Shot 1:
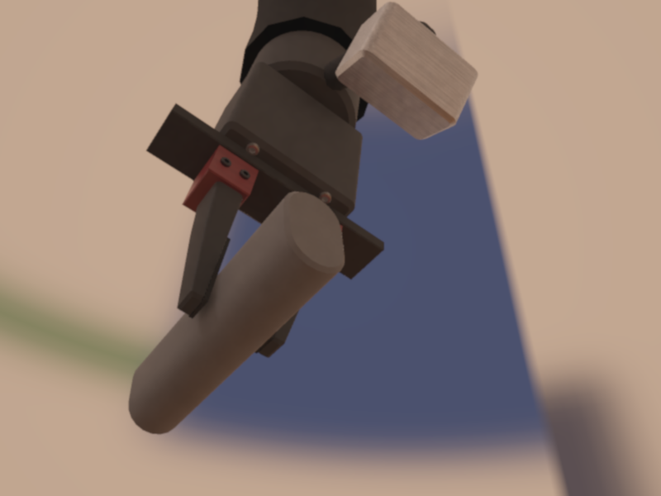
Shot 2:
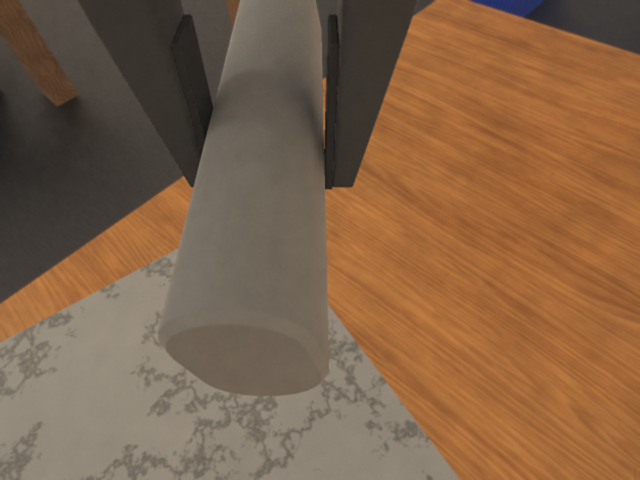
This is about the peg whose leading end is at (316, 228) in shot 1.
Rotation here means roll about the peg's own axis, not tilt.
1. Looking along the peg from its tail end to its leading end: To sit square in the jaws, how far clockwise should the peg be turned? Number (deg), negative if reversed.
-12.1
